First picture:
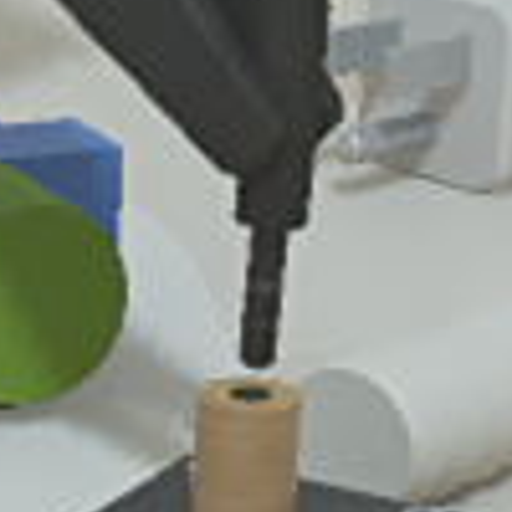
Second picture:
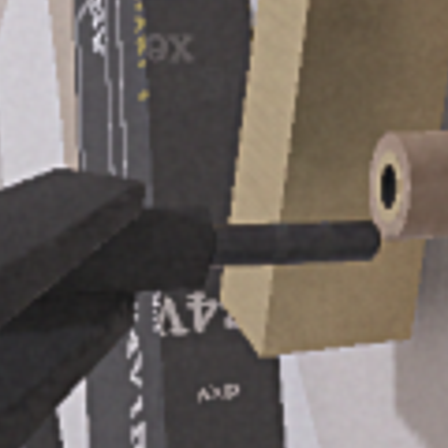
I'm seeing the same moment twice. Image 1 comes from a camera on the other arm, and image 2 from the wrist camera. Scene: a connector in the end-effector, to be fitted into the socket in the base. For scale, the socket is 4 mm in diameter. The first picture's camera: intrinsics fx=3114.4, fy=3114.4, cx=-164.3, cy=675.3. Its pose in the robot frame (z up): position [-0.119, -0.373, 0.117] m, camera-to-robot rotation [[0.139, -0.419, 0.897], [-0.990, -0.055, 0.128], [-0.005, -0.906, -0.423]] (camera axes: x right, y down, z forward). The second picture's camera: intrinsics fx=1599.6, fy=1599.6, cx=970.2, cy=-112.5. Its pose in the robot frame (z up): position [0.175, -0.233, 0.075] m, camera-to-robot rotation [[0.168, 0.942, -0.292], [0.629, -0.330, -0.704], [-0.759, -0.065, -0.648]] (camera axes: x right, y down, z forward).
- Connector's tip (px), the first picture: (256, 365)
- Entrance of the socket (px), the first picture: (249, 394)
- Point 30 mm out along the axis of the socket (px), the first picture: (267, 66)
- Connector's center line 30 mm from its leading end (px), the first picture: (288, 45)
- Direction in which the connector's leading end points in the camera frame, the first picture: [-0.03, 0.88, 0.47]
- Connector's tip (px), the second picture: (376, 240)
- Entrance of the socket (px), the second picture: (389, 186)
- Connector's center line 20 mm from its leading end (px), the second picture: (120, 249)
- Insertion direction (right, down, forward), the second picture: [0.76, 0.07, 0.65]
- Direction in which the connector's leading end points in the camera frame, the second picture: [0.79, 0.09, 0.60]
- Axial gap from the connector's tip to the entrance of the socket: 1 mm
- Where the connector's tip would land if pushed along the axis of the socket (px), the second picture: (390, 239)
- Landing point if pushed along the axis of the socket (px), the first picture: (255, 377)
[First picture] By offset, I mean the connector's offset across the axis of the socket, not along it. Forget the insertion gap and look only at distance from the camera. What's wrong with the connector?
Too far from the camera.
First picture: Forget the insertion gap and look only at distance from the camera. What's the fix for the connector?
Move it toward the camera.
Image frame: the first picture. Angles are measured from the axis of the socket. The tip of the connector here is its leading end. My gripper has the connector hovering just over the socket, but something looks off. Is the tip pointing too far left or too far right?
Too far left.
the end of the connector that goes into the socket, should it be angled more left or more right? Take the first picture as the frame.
right
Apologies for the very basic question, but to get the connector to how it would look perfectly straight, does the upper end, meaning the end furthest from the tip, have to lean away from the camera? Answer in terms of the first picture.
Yes
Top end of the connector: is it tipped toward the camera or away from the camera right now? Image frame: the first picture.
toward
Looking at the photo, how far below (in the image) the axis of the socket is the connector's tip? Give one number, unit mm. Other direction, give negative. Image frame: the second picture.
5
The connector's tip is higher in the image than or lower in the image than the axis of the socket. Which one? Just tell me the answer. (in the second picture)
Lower
